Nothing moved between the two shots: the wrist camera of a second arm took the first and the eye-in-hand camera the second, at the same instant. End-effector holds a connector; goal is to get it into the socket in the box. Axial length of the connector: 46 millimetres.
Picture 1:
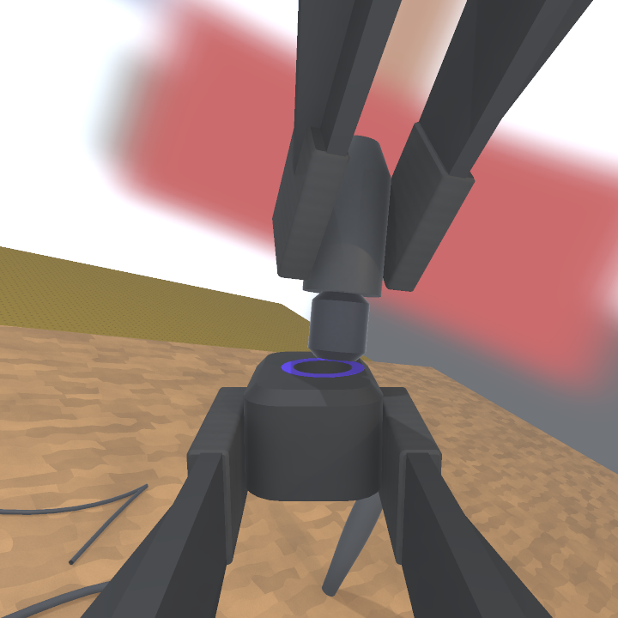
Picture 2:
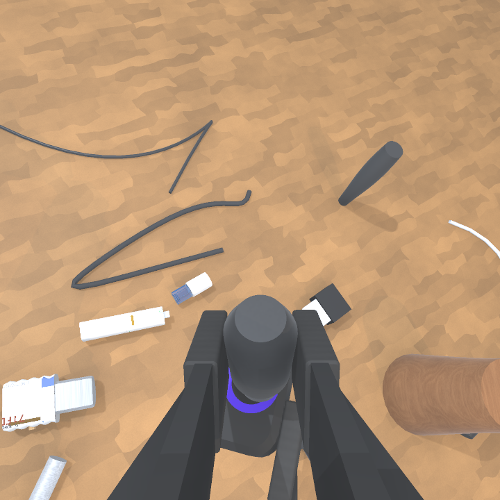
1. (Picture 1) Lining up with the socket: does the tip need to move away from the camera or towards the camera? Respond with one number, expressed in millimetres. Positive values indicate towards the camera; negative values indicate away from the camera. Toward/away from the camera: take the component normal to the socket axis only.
0.6
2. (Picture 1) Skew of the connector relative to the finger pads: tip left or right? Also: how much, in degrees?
0.0°
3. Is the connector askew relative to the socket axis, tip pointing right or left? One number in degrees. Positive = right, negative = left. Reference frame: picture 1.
-4.7
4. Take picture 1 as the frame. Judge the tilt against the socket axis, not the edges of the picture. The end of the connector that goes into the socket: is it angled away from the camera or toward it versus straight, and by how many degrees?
Toward the camera, 7.6°
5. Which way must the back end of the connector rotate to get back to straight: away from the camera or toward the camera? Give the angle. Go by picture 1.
Toward the camera, 7.6°
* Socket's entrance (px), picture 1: [322, 367]
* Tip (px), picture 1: [335, 358]
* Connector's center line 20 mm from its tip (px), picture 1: [344, 265]
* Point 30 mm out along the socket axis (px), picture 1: [323, 224]
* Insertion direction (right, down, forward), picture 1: [0.00, 0.99, 0.11]
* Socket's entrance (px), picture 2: [251, 383]
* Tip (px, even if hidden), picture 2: [259, 382]
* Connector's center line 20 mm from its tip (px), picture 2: [260, 360]
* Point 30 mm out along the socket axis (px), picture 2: [235, 360]
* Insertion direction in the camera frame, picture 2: [0.14, 0.49, 0.86]
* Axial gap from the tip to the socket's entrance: 1.7 mm
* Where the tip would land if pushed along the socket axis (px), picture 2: [260, 383]
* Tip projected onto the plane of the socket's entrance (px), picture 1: [335, 366]
